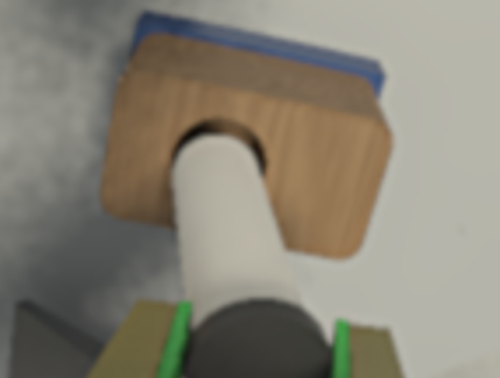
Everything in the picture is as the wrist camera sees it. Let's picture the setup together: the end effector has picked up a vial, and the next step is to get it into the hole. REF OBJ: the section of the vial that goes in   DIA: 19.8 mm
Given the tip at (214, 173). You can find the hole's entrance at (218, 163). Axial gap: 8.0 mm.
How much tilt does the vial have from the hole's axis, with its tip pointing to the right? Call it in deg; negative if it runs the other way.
-7.6
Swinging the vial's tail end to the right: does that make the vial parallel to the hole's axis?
no
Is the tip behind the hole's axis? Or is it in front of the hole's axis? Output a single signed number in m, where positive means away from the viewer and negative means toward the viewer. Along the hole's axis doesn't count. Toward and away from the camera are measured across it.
-0.0006
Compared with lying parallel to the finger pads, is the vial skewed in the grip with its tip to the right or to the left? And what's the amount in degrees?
12.6° left
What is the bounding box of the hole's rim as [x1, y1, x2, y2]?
[171, 117, 266, 206]
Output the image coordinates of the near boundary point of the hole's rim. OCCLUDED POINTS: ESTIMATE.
(224, 118)
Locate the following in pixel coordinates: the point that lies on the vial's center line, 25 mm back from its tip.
(225, 222)
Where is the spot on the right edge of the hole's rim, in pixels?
(266, 168)
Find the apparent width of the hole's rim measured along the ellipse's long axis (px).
96
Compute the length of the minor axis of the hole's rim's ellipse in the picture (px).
88
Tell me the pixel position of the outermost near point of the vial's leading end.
(218, 138)
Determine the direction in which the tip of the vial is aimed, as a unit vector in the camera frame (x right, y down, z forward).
[-0.21, -0.51, 0.84]
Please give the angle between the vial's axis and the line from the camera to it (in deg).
24.5
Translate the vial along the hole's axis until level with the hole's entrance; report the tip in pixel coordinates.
(216, 160)
